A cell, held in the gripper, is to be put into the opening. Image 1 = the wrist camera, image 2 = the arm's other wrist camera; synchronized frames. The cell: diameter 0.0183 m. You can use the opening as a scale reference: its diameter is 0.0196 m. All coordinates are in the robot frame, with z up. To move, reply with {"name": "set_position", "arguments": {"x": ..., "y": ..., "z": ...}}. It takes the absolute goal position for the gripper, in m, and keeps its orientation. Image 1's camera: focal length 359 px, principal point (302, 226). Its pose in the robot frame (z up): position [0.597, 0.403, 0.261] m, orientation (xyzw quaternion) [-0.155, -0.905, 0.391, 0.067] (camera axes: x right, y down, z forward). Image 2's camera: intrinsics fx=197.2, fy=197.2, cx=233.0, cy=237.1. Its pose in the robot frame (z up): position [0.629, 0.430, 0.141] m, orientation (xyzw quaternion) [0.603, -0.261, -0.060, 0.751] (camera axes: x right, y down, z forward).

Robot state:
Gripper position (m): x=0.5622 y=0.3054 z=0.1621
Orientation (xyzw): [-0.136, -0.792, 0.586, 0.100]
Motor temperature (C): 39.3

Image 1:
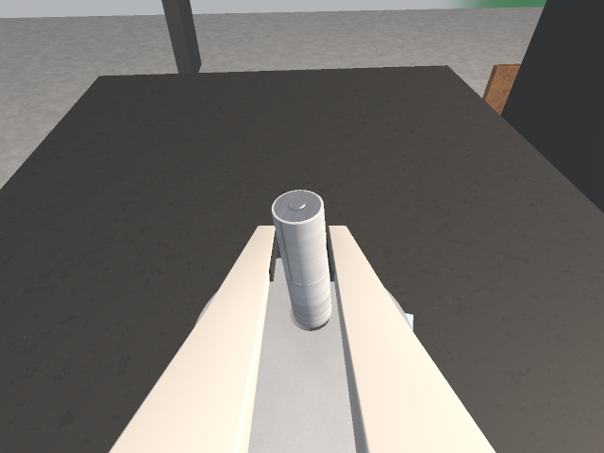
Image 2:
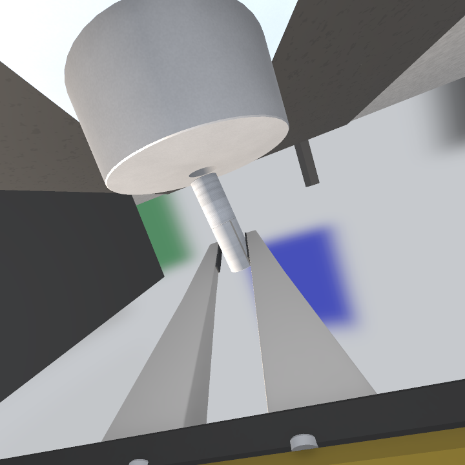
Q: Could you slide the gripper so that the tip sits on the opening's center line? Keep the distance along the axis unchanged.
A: {"name": "set_position", "arguments": {"x": 0.5626, "y": 0.3035, "z": 0.1621}}
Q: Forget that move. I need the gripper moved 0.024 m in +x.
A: {"name": "set_position", "arguments": {"x": 0.5862, "y": 0.3054, "z": 0.1621}}
